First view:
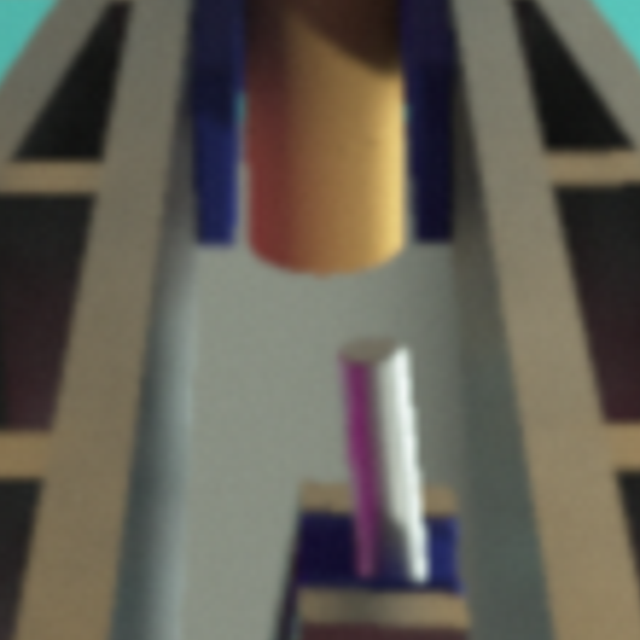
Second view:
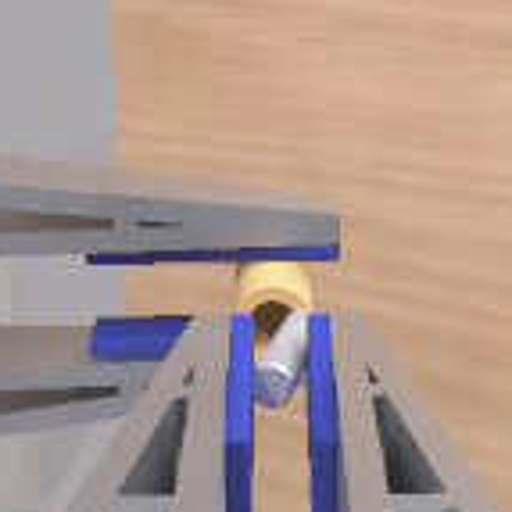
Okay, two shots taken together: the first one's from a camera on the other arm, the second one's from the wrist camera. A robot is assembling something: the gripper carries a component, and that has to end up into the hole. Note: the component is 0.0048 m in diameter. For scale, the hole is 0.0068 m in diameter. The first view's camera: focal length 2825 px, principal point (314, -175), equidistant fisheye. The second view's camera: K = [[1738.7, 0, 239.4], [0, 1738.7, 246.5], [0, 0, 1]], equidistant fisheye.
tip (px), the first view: (369, 348)
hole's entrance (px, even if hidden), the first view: (324, 239)
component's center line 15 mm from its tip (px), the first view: (388, 534)
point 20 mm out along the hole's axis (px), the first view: (328, 483)
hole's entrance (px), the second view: (272, 326)
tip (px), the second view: (303, 327)
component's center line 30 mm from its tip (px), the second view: (270, 385)
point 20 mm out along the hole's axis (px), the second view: (272, 374)
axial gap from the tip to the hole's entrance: 11 mm
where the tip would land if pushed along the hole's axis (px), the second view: (302, 303)
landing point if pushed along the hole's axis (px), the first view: (367, 213)
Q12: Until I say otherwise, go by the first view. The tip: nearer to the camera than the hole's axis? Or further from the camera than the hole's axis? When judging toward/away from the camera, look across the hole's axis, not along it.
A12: further
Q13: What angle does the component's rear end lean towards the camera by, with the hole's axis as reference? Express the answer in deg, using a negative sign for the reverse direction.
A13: 7
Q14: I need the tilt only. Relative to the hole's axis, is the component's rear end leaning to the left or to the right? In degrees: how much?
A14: right, 5 deg
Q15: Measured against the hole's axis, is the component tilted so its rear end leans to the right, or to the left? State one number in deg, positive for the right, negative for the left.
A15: 5
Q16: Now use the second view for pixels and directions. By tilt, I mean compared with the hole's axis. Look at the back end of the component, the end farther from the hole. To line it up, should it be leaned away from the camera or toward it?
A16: Away
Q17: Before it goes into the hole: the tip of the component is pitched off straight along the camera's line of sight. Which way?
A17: Away from the lens
